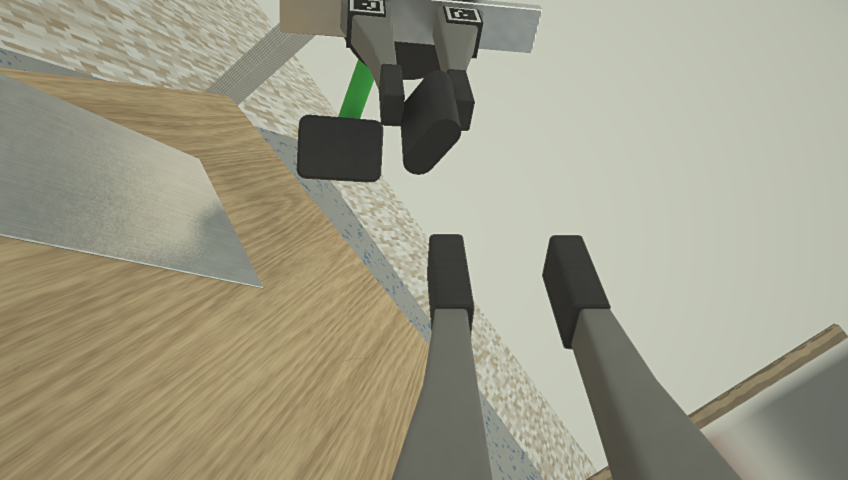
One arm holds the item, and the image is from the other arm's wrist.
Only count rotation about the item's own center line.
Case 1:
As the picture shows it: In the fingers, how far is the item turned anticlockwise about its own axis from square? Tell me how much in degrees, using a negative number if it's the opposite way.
-30
